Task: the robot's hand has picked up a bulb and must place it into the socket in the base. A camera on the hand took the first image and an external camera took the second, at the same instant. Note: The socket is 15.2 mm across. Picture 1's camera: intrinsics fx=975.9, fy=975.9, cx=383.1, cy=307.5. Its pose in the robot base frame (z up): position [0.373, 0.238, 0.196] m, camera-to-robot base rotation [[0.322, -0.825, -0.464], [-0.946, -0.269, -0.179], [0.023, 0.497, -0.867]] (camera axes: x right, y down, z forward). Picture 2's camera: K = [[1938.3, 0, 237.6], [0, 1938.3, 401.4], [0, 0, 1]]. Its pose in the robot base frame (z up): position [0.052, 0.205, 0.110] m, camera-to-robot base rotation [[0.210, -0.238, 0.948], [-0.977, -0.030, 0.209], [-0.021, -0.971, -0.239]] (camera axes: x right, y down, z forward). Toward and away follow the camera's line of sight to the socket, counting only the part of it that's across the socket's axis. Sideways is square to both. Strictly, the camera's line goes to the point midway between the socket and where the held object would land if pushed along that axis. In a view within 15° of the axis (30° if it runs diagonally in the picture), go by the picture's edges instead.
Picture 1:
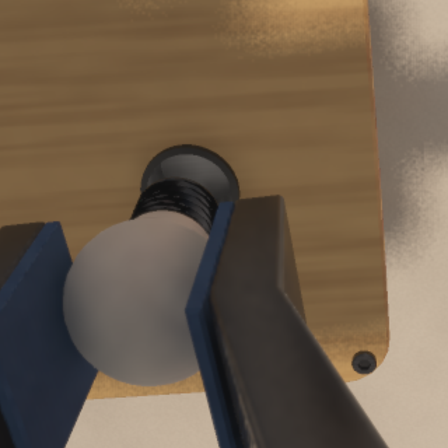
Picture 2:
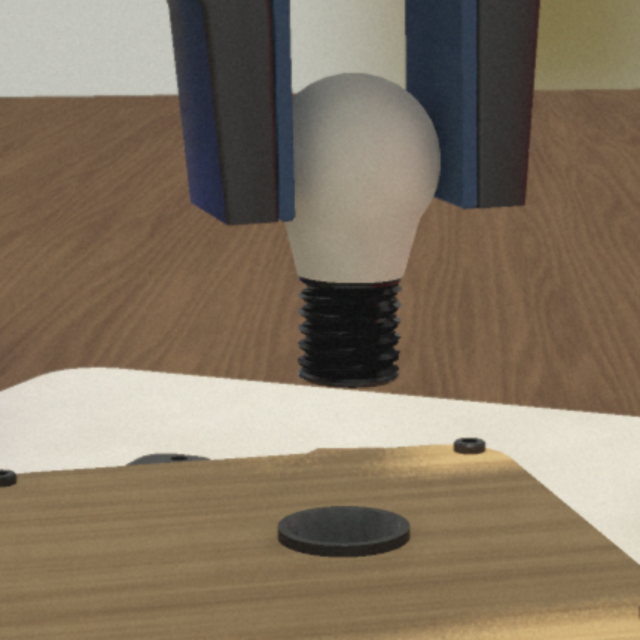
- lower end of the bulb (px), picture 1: [178, 215]
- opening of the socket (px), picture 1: [189, 194]
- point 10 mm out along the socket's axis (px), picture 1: [181, 217]
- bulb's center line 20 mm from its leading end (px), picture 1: [160, 272]
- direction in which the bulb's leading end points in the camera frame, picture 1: [-0.05, -0.49, 0.87]
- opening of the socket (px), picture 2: [343, 525]
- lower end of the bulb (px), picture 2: [348, 377]
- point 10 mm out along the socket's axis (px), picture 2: [342, 453]
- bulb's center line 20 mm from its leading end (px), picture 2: [351, 228]
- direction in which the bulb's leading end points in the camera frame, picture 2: [-0.01, 0.97, 0.23]
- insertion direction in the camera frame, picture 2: [0.02, 0.97, 0.24]
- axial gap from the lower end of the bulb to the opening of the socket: 19.2 mm
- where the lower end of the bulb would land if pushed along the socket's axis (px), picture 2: [349, 514]
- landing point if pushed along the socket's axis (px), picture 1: [196, 170]

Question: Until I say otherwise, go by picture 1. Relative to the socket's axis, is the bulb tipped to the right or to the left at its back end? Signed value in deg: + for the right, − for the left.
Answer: 1

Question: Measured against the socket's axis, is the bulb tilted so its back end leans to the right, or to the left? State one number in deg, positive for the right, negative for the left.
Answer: 1

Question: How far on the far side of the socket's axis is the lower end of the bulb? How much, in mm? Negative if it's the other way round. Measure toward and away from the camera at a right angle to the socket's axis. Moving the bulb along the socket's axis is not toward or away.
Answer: -4.7

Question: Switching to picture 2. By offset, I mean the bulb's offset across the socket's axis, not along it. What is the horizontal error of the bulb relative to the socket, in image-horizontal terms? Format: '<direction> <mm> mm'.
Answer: right 0.8 mm

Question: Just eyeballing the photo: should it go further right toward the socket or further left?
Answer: It should go further left.

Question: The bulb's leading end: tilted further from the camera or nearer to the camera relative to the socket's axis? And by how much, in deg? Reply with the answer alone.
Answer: 0°

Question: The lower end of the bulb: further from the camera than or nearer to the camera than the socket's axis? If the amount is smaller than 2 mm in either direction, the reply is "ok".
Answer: further

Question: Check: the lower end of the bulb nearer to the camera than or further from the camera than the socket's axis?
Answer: further
